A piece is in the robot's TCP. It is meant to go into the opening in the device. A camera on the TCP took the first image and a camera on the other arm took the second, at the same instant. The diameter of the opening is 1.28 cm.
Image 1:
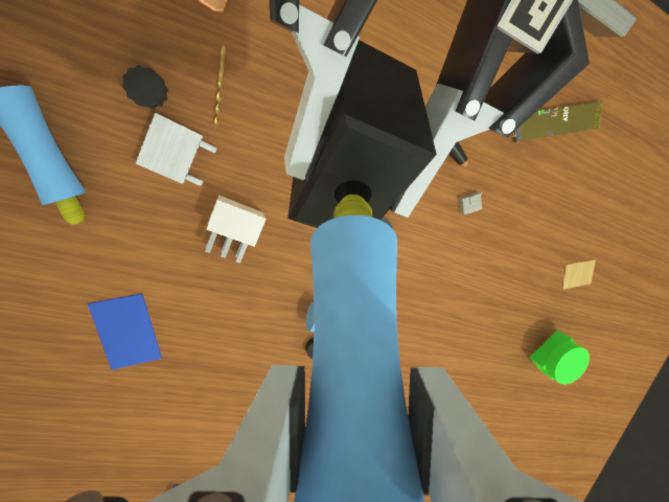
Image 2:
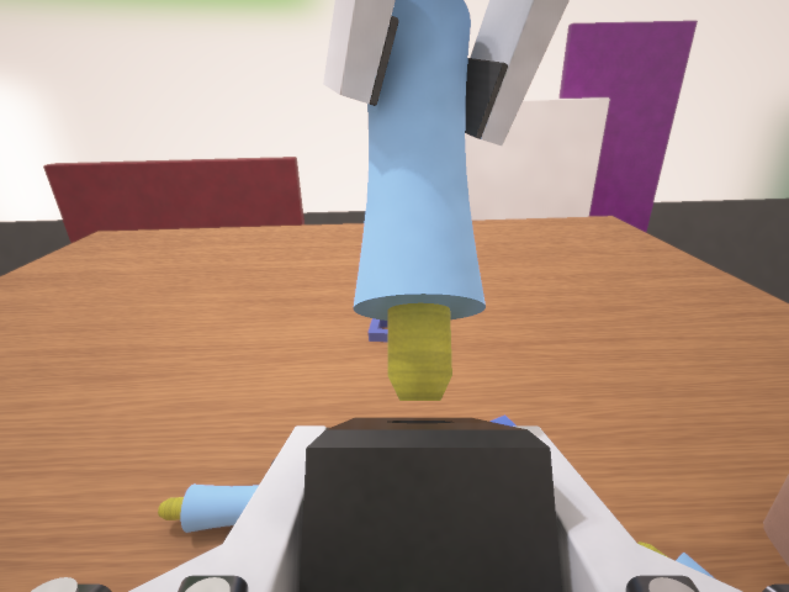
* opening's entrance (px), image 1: (352, 194)
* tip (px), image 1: (352, 202)
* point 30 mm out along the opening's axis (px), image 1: (354, 267)
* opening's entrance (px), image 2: (420, 421)
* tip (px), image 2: (420, 400)
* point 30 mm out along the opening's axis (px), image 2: (418, 269)
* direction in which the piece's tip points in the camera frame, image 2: [0.00, 0.97, -0.23]
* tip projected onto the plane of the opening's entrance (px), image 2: (420, 421)
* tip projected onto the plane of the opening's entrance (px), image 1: (352, 194)
